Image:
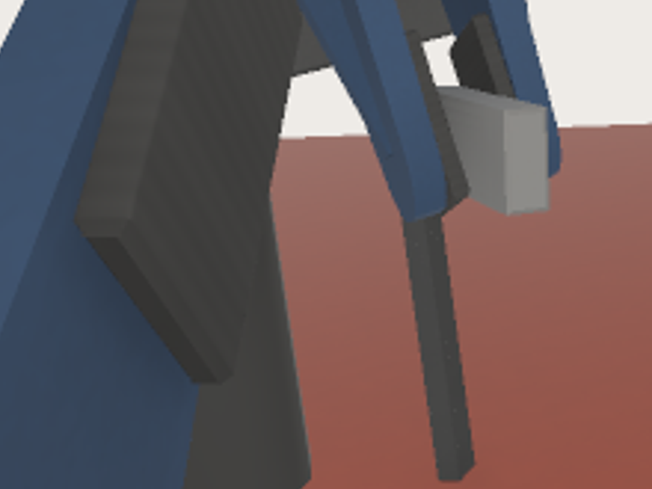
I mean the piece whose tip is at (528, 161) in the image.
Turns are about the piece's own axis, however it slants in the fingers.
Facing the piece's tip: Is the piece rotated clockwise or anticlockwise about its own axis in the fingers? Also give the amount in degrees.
11.3 degrees clockwise

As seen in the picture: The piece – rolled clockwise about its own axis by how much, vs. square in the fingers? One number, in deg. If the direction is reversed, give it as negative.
11.3

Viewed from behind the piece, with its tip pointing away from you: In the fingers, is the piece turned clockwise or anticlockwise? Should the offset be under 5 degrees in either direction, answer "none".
anticlockwise

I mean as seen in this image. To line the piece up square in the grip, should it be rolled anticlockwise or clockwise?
anticlockwise
